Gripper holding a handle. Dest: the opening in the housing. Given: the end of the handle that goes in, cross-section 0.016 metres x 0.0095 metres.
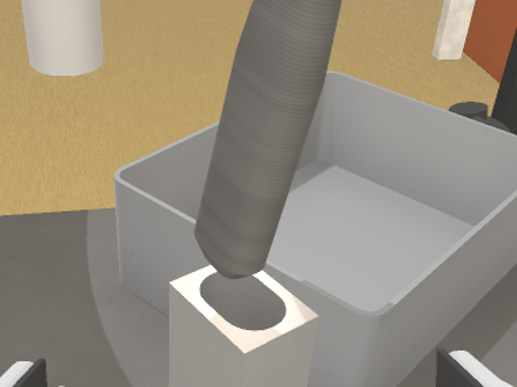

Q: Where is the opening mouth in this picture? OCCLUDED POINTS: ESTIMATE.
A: x=242, y=298
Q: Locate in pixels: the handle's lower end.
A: x=224, y=262
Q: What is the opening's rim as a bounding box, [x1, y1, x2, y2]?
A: [199, 270, 286, 330]
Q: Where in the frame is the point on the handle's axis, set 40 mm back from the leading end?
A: x=279, y=67
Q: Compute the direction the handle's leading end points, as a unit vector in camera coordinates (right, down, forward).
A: [-0.20, 0.73, 0.65]
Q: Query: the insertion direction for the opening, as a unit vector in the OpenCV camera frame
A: [-0.04, 0.79, 0.62]
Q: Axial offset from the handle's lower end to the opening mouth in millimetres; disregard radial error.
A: 13 mm
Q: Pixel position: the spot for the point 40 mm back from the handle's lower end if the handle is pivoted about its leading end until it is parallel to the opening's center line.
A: x=236, y=56
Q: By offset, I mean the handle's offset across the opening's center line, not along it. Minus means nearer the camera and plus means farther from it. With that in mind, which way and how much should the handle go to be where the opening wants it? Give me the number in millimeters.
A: +5 mm
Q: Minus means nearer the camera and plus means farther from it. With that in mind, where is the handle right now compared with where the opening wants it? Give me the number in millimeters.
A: -5 mm
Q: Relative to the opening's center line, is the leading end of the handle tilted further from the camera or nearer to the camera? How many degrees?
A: Further, 3°
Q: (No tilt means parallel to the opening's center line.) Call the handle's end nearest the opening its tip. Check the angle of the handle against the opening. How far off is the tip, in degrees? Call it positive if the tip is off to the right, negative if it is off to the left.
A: -10°
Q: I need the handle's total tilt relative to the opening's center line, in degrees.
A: 10°
